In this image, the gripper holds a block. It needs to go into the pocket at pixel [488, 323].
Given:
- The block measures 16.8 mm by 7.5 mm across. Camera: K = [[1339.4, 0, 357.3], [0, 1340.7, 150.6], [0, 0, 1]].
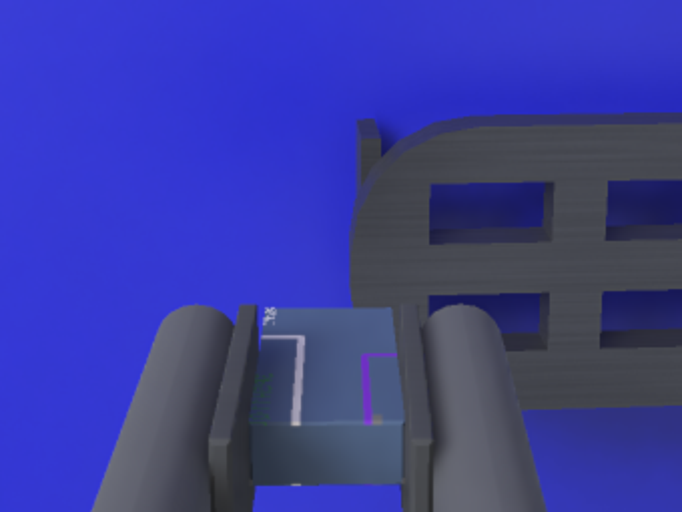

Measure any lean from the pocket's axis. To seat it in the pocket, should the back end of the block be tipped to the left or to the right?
right
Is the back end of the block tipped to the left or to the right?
left
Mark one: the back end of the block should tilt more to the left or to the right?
right
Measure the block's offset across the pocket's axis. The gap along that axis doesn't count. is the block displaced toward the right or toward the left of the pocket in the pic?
toward the left
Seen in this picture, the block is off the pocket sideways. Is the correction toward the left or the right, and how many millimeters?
Toward the right, 22.6 mm
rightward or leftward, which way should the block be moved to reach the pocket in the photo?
rightward
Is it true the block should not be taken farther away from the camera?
No
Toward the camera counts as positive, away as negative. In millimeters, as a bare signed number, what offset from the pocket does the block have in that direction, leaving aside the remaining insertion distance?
15.9
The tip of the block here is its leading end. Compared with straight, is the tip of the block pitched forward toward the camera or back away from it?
The tip is pitched back away from the camera.
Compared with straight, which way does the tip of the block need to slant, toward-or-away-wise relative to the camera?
Toward the camera
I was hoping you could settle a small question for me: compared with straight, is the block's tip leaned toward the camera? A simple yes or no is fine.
No
